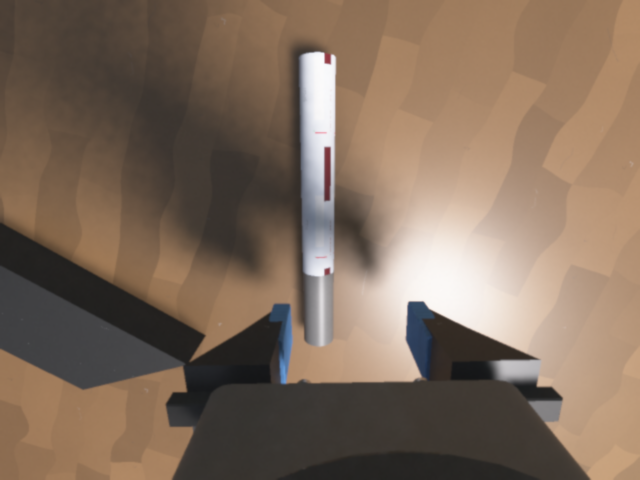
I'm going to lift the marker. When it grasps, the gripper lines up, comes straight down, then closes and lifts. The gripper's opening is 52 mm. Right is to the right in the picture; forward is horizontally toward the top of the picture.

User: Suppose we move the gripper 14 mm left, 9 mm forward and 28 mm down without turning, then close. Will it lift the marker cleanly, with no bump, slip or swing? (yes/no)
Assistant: yes

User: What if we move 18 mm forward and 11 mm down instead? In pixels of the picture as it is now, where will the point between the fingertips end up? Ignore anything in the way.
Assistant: (347, 276)

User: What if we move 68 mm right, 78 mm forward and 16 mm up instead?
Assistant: (557, 141)
